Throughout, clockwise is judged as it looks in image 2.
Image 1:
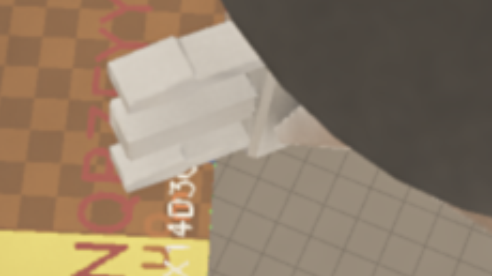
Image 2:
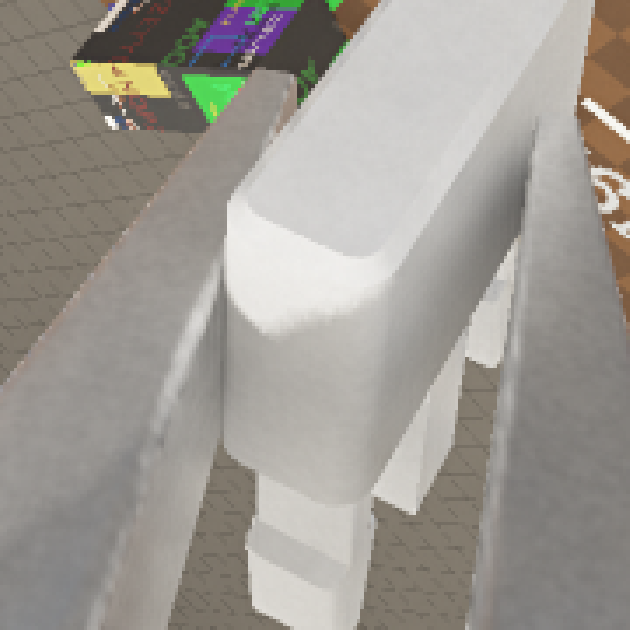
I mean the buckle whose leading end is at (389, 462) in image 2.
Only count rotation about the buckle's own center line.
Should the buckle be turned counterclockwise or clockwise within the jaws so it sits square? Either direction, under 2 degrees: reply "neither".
counterclockwise

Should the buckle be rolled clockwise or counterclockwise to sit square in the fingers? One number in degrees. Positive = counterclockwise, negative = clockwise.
17
